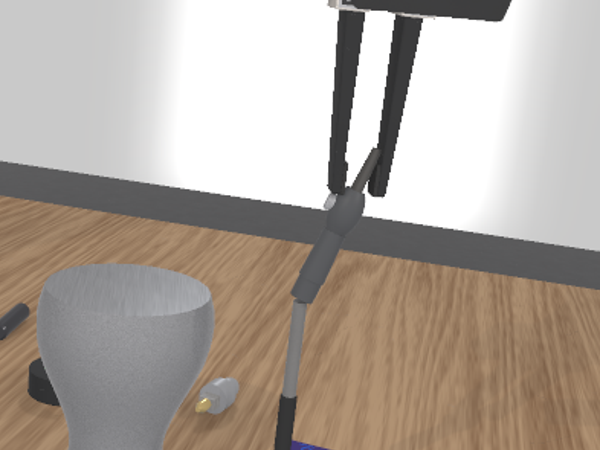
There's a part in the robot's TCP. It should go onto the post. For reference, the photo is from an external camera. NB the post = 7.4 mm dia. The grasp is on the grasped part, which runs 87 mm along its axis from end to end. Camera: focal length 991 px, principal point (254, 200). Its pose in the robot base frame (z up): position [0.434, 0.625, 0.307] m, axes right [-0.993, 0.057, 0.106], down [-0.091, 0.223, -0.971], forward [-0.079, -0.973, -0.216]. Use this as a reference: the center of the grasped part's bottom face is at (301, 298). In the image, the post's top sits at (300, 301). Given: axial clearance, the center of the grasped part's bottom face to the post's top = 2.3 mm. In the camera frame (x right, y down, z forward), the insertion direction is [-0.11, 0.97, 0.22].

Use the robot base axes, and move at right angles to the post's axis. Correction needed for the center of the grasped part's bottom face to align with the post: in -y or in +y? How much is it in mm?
Hard to tell from this view: probably between 10 mm -y and 1 mm +y. A closer look or another angle would help.
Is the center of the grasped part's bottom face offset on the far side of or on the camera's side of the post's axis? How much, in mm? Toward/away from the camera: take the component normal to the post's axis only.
Hard to tell from this view: probably between 6 mm to the camera's side and 5 mm to the far side. A closer look or another angle would help.
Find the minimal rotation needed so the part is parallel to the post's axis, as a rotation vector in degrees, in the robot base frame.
[-2, 20, 0]
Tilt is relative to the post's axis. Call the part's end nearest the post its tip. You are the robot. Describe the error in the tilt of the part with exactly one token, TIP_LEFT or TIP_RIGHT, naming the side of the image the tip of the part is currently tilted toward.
TIP_LEFT
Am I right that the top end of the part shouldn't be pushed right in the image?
Yes
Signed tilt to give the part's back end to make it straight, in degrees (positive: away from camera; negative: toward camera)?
-5°
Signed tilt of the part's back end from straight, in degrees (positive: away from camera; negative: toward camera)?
+5°
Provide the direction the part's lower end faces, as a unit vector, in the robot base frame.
[0.34, 0.03, -0.94]
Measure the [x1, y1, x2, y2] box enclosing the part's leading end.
[290, 292, 312, 304]
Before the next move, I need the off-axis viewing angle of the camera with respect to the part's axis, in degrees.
78°
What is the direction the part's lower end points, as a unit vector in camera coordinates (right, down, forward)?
[-0.44, 0.89, 0.15]
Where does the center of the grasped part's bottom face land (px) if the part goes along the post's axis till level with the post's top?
(300, 302)
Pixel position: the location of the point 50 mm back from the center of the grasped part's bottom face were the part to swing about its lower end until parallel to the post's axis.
(312, 204)
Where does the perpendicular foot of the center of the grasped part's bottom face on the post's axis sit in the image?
(300, 297)
